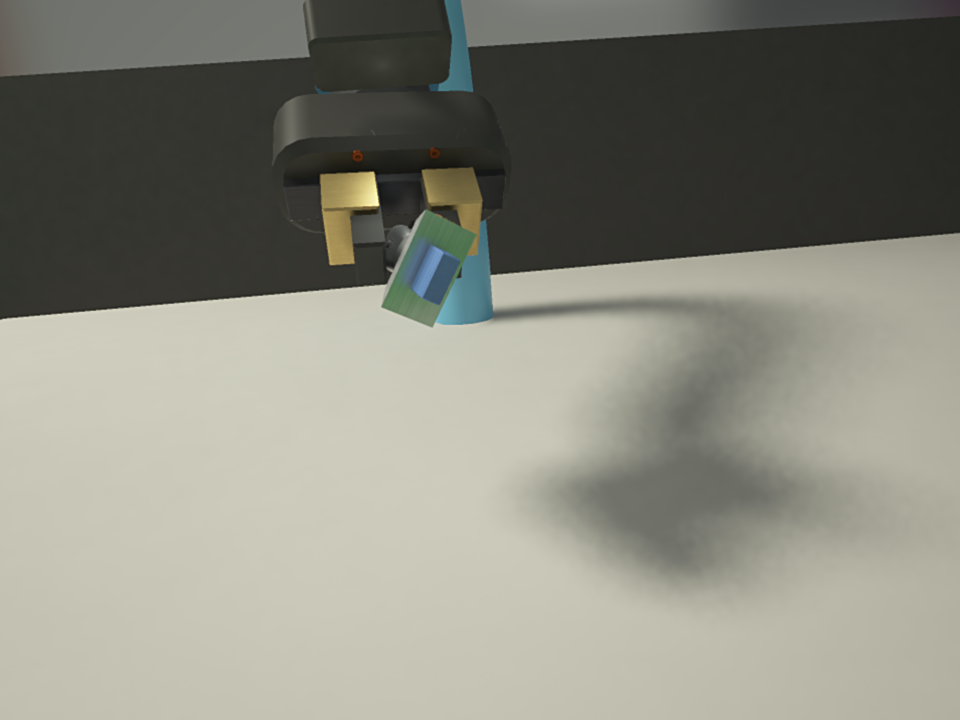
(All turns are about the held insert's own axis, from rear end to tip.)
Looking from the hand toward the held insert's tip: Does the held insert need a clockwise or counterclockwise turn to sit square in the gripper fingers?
Clockwise
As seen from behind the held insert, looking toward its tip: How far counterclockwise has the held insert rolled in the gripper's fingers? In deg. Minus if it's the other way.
29
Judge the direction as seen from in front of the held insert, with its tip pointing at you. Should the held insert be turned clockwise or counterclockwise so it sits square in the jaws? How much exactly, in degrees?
Counterclockwise, 29 deg
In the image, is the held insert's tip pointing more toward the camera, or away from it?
Toward
